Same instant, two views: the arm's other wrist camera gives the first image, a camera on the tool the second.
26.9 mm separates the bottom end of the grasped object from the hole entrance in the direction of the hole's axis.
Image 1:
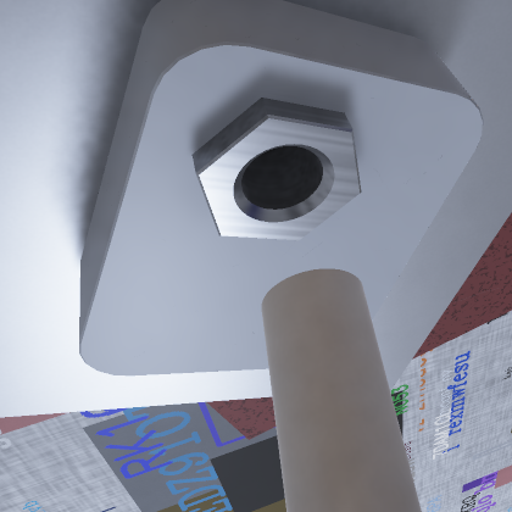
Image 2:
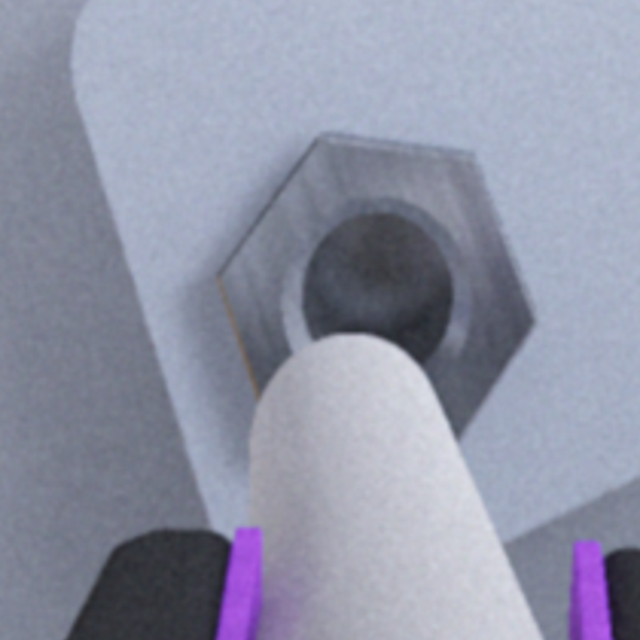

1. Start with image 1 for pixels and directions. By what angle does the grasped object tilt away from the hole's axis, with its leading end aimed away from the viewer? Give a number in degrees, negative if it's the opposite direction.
-3.8
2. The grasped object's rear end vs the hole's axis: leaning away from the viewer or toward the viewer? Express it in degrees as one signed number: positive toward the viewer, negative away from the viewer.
-3.8
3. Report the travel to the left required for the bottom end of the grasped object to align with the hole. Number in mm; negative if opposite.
-1.4
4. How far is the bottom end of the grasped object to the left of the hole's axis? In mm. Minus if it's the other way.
1.4
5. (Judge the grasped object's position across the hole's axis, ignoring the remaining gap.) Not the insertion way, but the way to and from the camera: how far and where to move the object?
3.8 mm farther from the camera
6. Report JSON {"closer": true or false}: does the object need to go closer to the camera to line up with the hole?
{"closer": false}
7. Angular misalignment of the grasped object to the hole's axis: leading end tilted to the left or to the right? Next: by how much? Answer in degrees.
right, 6.1 degrees
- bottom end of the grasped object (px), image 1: (313,299)
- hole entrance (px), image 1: (285,184)
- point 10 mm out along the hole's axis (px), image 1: (299,226)
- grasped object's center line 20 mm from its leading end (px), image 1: (342,452)
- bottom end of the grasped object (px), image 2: (347,442)
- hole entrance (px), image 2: (376,299)
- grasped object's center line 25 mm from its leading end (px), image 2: (376,592)
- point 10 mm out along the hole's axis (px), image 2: (372,324)
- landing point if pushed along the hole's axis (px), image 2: (365,348)
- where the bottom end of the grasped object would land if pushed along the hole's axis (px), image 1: (271,171)
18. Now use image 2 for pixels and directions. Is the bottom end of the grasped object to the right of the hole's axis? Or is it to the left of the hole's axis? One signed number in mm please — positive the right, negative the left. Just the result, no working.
-1.0
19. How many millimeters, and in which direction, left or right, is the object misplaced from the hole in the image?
1.0 mm, left
